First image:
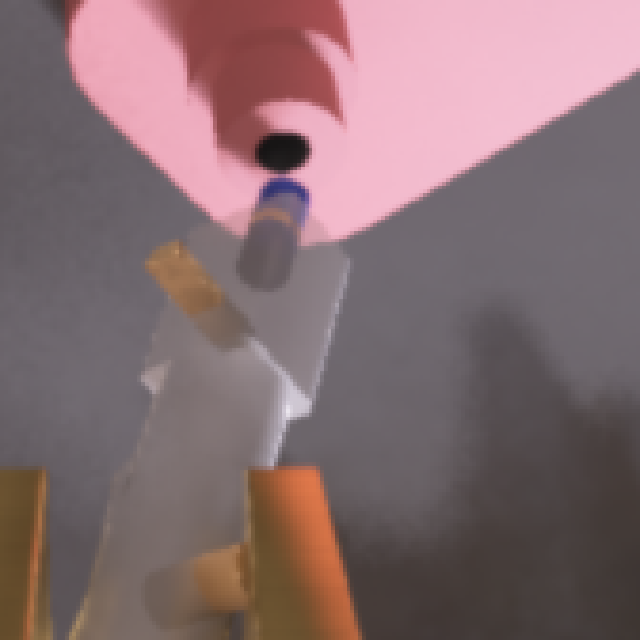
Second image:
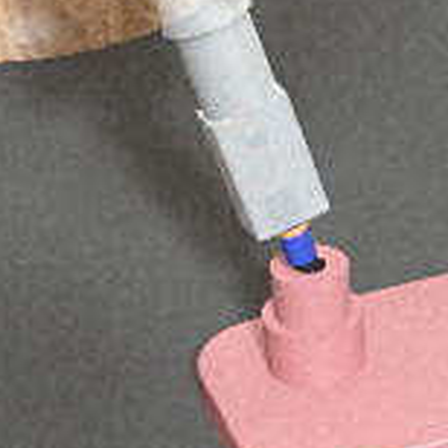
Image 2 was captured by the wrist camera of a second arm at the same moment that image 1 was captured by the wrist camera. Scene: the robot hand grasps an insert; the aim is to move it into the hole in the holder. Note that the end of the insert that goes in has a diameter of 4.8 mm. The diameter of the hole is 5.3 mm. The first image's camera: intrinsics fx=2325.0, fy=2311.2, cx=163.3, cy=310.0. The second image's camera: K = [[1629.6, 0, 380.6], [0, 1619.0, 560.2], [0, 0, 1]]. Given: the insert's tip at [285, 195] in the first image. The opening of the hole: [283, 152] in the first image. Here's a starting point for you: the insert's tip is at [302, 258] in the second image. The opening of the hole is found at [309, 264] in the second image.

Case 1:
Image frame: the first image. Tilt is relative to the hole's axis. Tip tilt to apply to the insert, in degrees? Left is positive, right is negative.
+17°
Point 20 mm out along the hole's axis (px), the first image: [306, 300]
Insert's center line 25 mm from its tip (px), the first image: [228, 383]
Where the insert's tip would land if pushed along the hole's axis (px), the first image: [282, 175]
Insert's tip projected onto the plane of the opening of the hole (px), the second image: [304, 274]
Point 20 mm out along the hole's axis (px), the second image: [301, 147]
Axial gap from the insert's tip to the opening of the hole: 2.9 mm
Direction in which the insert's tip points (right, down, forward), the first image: [0.23, -0.68, 0.70]

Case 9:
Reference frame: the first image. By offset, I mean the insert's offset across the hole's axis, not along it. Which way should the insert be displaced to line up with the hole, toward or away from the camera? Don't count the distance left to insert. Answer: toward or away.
toward

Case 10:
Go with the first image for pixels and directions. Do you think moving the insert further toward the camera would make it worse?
No
